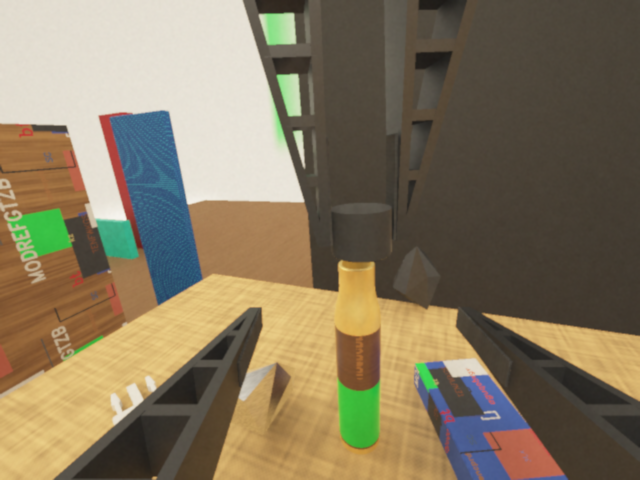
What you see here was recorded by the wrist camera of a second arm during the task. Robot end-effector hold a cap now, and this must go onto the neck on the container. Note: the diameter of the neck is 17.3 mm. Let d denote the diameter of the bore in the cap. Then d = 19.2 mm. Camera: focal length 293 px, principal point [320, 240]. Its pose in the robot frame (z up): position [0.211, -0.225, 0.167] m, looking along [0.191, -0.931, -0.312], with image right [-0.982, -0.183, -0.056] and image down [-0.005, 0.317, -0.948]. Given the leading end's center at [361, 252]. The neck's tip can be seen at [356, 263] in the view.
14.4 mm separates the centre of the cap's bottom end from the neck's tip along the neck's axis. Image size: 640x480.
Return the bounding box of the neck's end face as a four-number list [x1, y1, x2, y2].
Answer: [338, 256, 374, 270]
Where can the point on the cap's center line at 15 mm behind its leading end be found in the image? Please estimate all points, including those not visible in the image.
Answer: [360, 214]
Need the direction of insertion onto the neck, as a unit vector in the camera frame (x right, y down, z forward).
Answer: [0.06, 0.95, 0.31]
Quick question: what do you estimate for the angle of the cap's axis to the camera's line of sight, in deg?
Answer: 71°
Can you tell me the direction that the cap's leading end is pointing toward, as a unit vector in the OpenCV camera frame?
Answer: [0.06, 0.96, 0.28]
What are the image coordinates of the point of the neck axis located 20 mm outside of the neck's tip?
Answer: [355, 223]
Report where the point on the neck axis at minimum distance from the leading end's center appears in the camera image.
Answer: [355, 234]
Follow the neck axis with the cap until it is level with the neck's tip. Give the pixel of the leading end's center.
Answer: [361, 285]
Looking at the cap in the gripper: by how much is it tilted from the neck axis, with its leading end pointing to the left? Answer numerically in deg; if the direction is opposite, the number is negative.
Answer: 0
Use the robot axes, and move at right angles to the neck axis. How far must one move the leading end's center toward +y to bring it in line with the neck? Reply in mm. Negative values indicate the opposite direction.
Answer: -22.9
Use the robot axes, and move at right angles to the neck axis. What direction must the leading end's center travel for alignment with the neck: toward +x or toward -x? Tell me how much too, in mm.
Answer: +x, 3.6 mm
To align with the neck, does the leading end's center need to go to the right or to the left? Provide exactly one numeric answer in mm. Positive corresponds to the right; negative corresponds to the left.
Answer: -2.1
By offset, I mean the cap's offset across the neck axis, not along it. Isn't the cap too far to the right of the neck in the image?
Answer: Yes
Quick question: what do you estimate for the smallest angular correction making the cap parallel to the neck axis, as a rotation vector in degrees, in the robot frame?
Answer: [-2, 0, 0]
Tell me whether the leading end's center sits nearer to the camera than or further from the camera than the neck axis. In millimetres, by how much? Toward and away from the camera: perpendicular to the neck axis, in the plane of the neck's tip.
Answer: nearer, 23.1 mm
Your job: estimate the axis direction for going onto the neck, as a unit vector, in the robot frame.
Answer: [0.00, 0.00, -1.00]
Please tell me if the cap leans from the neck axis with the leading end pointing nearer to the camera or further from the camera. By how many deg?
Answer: nearer, 2°
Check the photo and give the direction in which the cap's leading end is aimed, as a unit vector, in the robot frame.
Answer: [-0.01, 0.03, -1.00]
